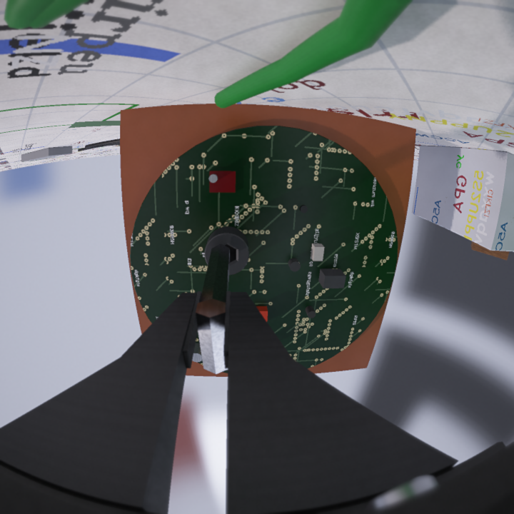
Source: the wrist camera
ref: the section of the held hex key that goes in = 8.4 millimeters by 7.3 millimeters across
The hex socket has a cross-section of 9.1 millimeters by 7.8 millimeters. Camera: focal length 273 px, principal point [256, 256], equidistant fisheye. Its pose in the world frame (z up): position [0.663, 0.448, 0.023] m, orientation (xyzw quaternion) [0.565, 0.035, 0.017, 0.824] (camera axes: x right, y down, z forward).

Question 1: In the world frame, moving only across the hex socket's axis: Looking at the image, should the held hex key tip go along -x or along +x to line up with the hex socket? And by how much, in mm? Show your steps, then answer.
Move right ≈ 2.5 mm, along [0.99, 0.00, 0.13]
Move farther from the camera ≈ 1.5 mm, along [-0.13, 0.00, 0.99]
x: 2.5 × 0.99 + 1.5 × -0.13 = 2.3 mm
=> 2.3 mm +x
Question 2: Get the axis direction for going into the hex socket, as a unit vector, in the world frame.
[0.00, -1.00, 0.00]
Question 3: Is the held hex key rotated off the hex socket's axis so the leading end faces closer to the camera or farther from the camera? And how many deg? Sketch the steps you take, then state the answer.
If it were straight, the held hex key would be seen about 20° from end-on
It's seen about 23° from end-on
Its rear end leans 23 - 20 = 3° farther from the camera, so its leading end points closer to the camera
=> 3 degrees closer
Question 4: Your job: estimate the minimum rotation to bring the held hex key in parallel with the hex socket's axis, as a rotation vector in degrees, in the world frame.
[-3, 0, 0]
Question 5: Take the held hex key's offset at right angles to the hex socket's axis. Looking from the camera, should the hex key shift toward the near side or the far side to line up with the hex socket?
Far side
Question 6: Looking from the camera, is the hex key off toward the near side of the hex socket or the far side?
Near side
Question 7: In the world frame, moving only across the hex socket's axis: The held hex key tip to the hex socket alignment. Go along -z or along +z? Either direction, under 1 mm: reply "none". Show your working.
Move right ≈ 2.5 mm, along [0.99, 0.00, 0.13]
Move farther from the camera ≈ 1.5 mm, along [-0.13, 0.00, 0.99]
z: 2.5 × 0.13 + 1.5 × 0.99 = 1.8 mm
=> +z
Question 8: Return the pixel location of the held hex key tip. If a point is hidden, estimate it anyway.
[220, 252]
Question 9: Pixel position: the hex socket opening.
[226, 255]
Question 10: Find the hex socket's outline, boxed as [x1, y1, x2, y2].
[217, 245, 236, 264]
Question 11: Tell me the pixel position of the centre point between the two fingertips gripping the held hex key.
[214, 298]
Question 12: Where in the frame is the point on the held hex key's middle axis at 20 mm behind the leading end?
[217, 275]
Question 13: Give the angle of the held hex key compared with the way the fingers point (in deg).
3
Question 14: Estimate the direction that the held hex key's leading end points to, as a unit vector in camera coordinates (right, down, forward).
[-0.07, -0.40, 0.91]
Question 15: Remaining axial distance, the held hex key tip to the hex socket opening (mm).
2.2 mm
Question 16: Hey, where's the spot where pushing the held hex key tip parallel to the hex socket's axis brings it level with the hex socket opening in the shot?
[221, 250]
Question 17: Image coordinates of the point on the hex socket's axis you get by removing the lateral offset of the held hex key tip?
[226, 257]
